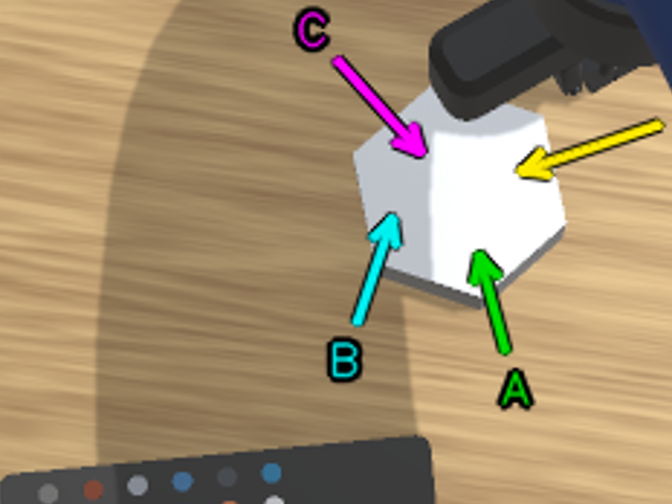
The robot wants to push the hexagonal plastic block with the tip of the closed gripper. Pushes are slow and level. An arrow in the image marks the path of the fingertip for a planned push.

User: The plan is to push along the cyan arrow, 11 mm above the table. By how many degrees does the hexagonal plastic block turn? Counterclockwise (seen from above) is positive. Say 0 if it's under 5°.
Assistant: -26
